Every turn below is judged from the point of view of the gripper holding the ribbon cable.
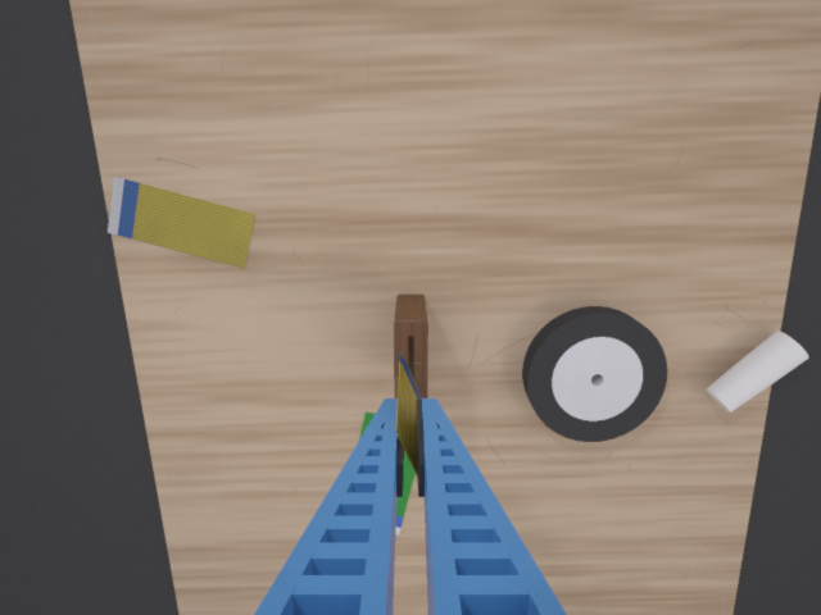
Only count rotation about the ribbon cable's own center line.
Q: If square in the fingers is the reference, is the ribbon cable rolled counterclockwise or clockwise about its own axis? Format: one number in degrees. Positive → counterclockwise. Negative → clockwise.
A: +22
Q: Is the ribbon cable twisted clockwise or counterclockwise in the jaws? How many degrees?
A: counterclockwise, 22°
